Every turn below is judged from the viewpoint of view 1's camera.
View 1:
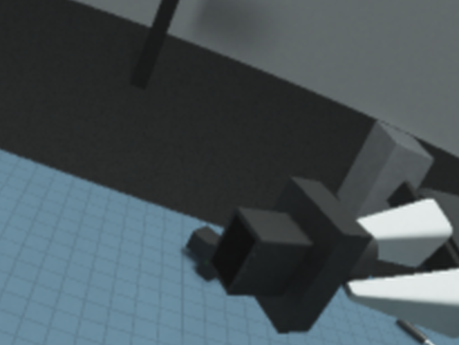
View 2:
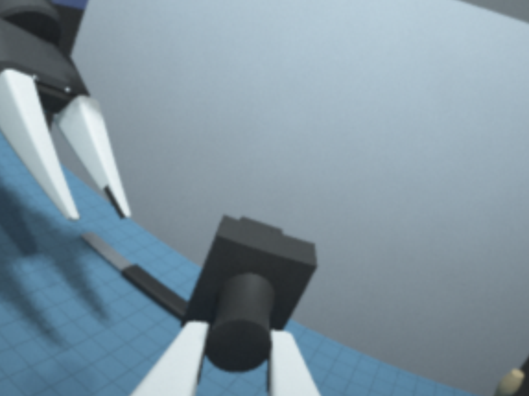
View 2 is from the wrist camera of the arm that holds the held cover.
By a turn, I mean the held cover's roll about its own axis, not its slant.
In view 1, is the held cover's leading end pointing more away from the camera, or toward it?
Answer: toward
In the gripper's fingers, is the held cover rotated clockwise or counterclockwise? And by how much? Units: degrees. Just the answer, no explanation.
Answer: counterclockwise, 14 degrees
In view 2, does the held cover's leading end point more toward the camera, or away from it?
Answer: away
